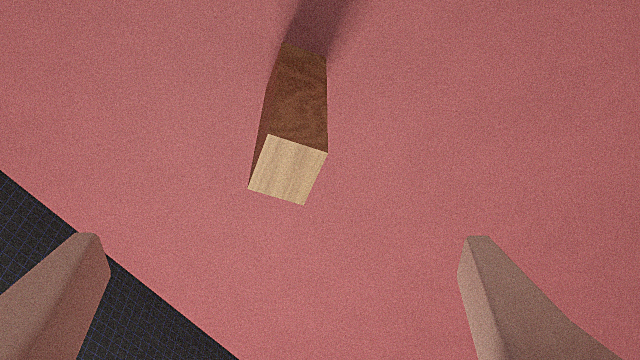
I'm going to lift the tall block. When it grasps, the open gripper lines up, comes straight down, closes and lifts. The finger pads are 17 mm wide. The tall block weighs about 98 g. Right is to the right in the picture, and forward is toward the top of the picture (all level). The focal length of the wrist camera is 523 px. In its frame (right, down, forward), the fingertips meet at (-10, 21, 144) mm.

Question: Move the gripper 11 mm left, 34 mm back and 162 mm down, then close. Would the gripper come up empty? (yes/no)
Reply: yes

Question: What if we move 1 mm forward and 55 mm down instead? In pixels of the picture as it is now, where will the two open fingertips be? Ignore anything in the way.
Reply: (154, 142) and (428, 144)

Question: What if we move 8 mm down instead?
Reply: (113, 235) and (455, 237)

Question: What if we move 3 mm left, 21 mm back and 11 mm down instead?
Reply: (124, 276) and (434, 278)

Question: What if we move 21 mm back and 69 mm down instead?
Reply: (174, 171) and (416, 172)

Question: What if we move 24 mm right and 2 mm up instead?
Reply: (191, 260) and (551, 263)

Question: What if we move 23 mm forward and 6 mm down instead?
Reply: (91, 173) and (469, 176)

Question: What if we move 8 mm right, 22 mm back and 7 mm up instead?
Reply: (142, 325) and (480, 328)
